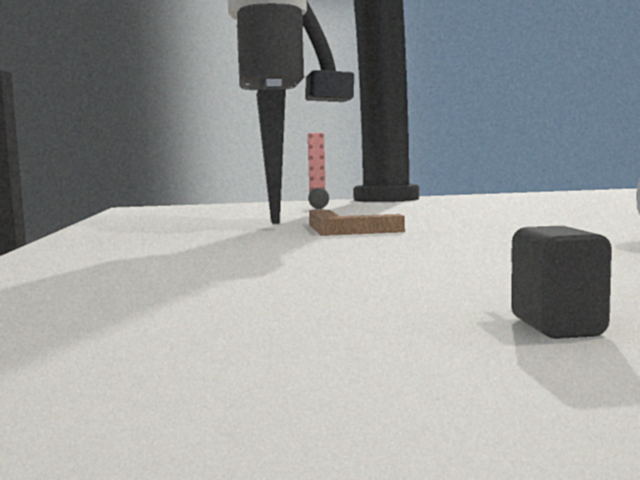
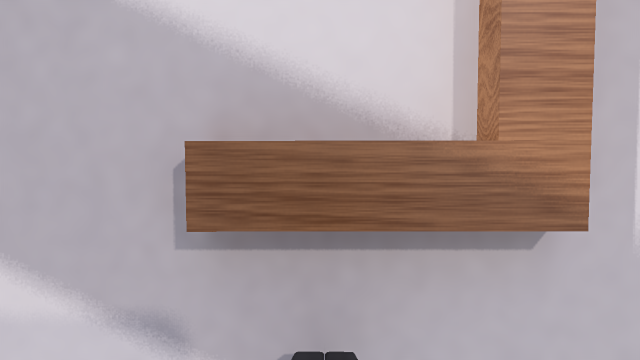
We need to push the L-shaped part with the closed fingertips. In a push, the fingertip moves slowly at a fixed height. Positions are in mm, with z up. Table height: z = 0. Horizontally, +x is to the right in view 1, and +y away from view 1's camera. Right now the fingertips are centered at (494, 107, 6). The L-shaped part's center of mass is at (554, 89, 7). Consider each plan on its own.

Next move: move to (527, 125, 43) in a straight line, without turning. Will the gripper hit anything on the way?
No.

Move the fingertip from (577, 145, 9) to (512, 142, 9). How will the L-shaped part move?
It slides, and turns counterclockwise by about 25° (seen from above).

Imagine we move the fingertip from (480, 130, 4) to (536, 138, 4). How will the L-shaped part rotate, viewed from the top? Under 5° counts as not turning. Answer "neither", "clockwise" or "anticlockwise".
clockwise

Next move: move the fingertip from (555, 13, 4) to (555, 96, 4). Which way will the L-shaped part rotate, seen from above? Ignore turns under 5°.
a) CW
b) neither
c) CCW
b

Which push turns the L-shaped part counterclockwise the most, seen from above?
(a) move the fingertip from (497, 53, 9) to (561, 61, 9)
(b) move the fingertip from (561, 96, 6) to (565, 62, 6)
(a)

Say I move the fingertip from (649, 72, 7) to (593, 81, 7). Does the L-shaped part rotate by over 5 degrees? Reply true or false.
false
